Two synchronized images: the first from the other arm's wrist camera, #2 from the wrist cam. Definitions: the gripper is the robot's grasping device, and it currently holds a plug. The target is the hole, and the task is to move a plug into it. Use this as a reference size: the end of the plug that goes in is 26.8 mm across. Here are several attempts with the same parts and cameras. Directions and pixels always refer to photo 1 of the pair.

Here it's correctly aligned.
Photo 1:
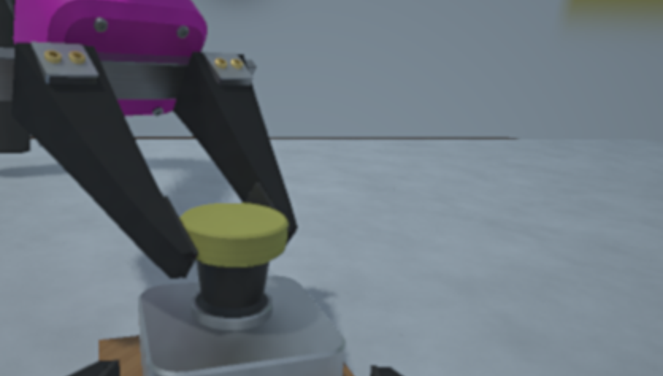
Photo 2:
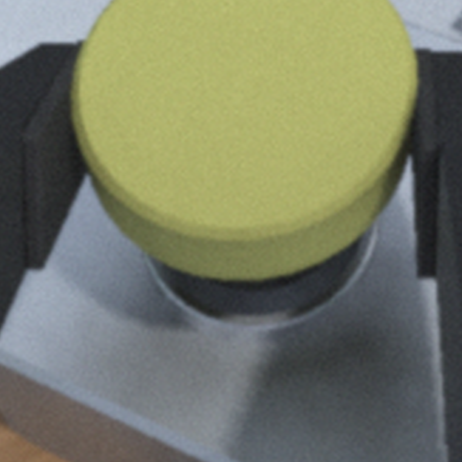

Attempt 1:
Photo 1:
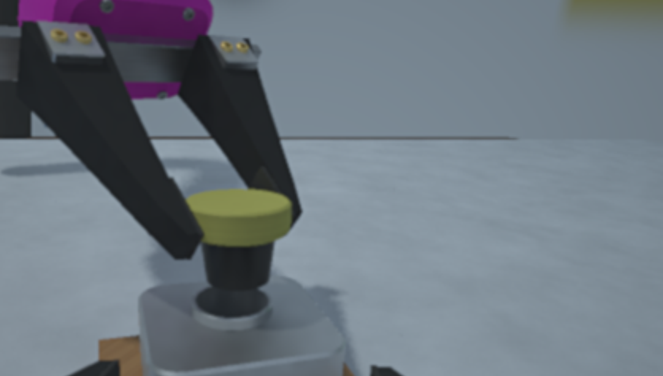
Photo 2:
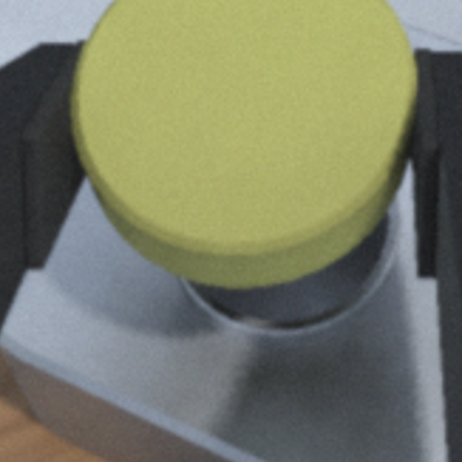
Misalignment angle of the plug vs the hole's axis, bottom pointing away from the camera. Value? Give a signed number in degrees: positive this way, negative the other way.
-3

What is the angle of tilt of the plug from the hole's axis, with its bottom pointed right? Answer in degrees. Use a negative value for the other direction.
2

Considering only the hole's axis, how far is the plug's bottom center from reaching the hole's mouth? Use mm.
7.8 mm

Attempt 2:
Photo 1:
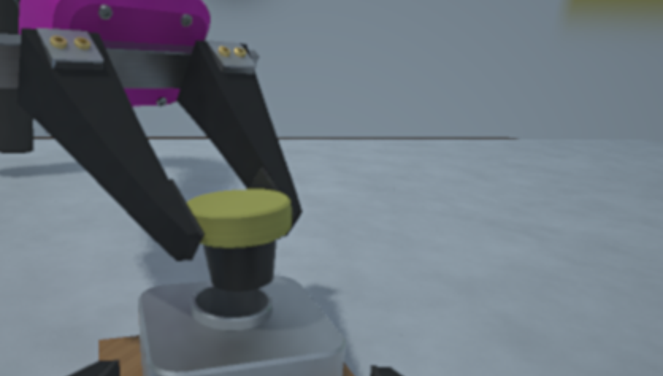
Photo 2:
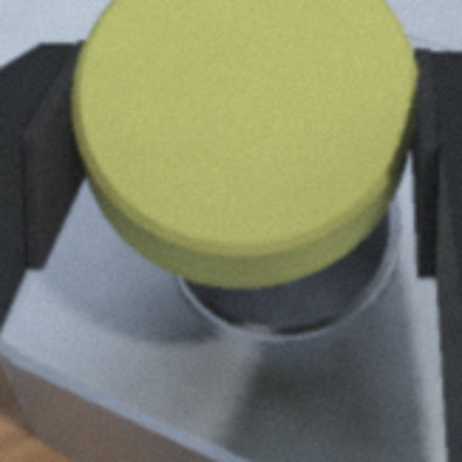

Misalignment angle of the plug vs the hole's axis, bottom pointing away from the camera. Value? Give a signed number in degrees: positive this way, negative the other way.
-2

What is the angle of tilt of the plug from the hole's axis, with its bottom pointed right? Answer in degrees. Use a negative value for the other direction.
5

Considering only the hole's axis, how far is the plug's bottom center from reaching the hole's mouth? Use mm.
7.5 mm
